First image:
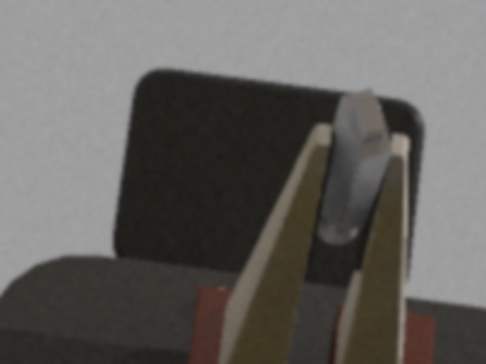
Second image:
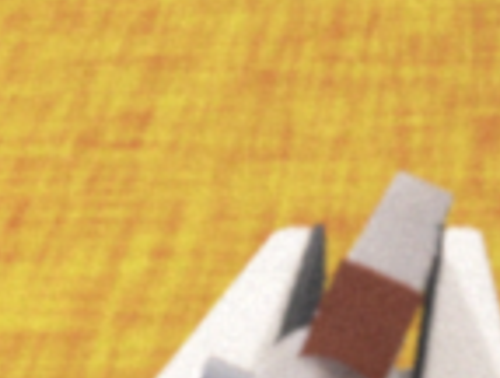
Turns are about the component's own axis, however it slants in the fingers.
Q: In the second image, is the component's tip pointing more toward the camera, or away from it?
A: away
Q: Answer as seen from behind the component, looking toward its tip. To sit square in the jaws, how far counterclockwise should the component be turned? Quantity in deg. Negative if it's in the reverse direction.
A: 24
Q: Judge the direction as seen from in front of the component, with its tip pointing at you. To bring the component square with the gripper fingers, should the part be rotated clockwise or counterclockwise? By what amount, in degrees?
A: clockwise, 24°
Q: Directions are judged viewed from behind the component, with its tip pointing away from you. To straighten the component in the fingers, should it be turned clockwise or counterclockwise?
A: counterclockwise
